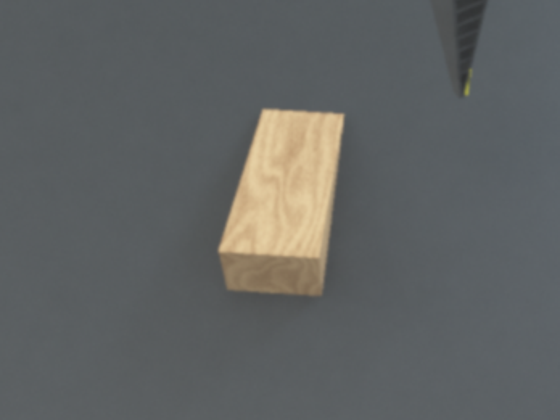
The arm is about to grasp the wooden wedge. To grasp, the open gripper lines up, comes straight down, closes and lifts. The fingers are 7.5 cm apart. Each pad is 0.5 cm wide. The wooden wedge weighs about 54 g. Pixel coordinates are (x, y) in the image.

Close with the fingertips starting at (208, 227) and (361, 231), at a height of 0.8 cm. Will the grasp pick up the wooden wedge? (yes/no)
yes
